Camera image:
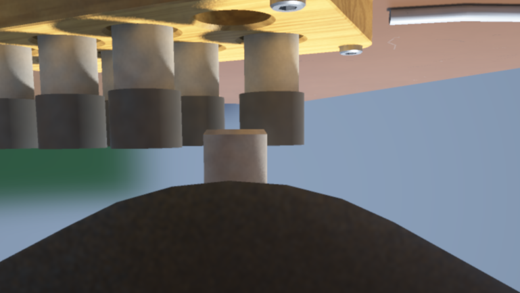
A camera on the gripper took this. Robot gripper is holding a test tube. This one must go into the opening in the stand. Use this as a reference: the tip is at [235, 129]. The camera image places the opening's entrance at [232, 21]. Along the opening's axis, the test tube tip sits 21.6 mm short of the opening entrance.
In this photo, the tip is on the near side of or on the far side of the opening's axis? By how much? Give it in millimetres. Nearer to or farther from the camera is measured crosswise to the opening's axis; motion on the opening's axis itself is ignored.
1.0 mm to the far side
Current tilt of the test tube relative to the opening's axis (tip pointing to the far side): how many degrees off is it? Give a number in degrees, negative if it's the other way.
0.0
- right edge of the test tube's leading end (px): [263, 129]
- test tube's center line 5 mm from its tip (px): [235, 153]
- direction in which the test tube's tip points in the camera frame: [-0.01, -0.99, -0.12]
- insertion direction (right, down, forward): [-0.01, -0.99, -0.12]
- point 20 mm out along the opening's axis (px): [233, 121]
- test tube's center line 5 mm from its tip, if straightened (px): [235, 153]
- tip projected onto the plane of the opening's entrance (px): [233, 22]
